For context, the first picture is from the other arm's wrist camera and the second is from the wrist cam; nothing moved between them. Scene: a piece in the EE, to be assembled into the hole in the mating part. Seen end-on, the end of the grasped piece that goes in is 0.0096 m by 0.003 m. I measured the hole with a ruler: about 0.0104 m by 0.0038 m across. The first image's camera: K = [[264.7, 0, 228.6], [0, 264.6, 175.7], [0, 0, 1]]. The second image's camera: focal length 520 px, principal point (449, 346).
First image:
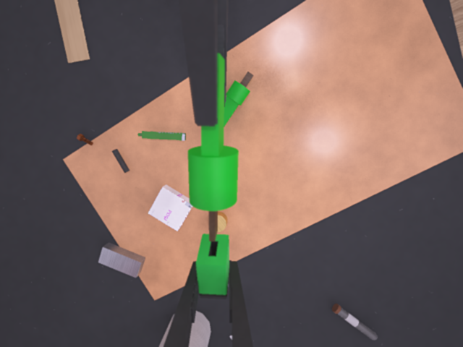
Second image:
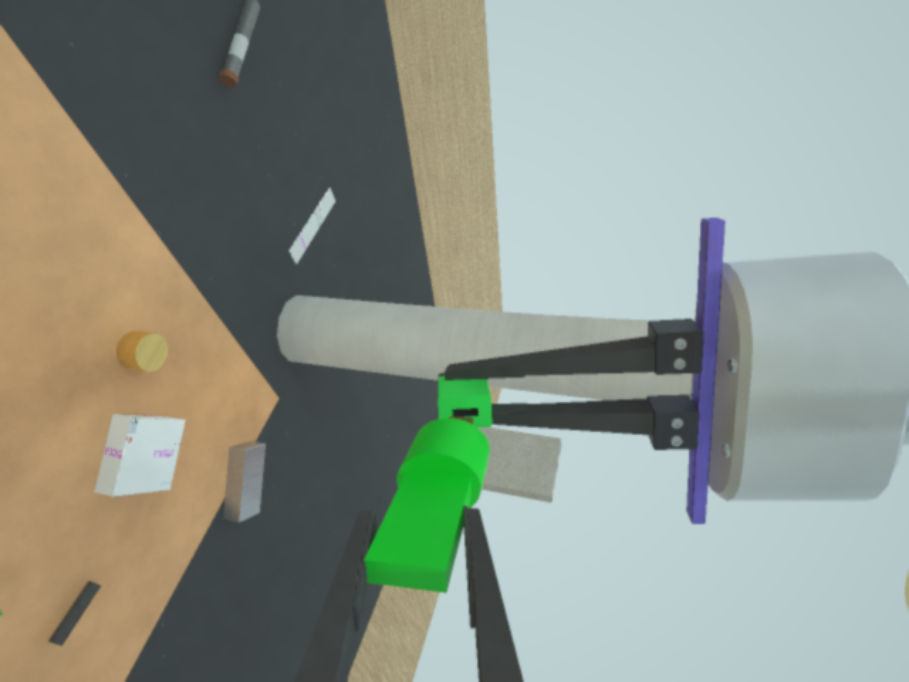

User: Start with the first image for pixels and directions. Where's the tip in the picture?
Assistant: (213, 236)

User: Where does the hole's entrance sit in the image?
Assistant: (213, 248)

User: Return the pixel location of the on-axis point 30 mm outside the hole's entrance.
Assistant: (210, 198)

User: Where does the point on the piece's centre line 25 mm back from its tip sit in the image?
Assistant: (213, 188)

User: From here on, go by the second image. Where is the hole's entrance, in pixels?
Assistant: (465, 412)

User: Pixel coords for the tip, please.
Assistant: (461, 420)

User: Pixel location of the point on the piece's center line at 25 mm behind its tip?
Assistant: (449, 454)

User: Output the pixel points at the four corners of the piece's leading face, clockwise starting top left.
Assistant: (450, 416), (473, 417), (473, 424), (450, 422)

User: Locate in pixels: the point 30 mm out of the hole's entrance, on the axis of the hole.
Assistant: (469, 453)

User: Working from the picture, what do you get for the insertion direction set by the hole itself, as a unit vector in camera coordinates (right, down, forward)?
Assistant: [-0.02, -0.35, 0.94]

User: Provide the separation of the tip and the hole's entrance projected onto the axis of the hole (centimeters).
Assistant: 0.64

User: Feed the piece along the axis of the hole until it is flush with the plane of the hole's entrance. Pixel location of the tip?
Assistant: (461, 412)

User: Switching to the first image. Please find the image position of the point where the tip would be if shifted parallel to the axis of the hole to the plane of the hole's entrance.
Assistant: (213, 246)

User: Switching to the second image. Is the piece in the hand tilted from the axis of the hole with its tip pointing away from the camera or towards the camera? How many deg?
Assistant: 1° away

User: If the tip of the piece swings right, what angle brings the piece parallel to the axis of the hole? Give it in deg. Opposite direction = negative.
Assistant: -12

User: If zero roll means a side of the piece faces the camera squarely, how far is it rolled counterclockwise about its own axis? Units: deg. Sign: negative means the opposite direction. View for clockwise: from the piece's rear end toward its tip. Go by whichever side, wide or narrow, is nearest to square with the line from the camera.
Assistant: +19

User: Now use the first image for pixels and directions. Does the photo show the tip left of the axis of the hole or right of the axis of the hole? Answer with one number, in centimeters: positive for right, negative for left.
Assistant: +0.03
